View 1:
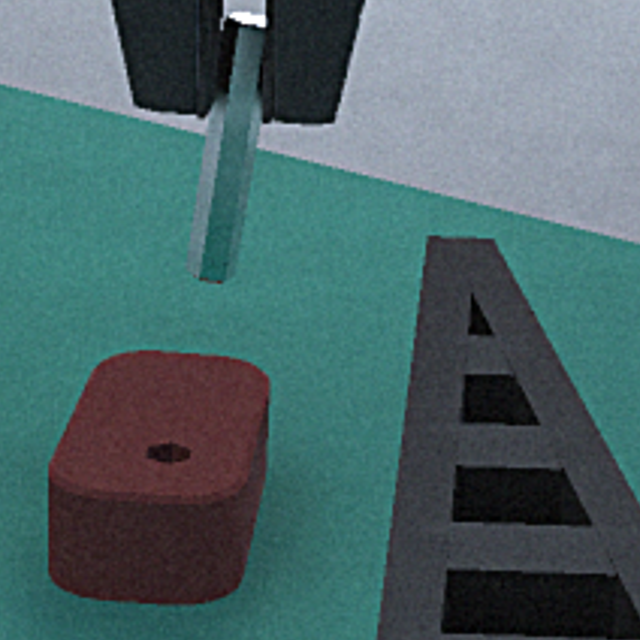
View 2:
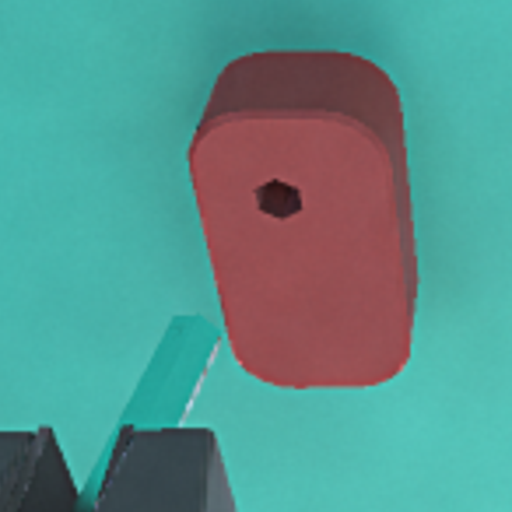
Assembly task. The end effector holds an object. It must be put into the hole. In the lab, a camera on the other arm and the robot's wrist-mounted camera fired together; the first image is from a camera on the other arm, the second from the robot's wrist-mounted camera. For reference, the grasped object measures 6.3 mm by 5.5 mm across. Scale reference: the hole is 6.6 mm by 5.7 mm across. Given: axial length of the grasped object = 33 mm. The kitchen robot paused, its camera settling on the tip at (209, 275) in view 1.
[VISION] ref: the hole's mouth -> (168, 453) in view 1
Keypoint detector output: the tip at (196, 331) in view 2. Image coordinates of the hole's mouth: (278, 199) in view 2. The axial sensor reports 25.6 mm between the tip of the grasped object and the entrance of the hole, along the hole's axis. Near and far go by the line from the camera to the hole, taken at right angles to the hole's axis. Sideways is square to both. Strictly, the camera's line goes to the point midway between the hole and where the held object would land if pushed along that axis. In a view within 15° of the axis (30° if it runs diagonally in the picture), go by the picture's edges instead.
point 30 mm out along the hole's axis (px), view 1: (173, 237)
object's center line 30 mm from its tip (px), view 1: (247, 44)
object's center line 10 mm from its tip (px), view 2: (164, 395)
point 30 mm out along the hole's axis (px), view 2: (232, 362)
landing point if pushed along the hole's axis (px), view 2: (241, 195)
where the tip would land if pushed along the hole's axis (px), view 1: (204, 458)

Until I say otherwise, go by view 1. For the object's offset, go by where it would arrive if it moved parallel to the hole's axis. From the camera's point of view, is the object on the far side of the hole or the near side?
The near side

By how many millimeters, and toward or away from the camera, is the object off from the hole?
1.2 mm toward the camera.

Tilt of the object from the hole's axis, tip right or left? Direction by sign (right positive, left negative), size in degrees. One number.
-7

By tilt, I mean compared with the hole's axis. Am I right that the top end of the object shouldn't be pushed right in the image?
Yes

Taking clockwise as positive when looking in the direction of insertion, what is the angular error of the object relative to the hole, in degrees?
19°

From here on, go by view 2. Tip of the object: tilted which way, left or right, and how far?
6° to the right

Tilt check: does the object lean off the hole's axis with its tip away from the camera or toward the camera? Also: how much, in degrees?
toward, 3°
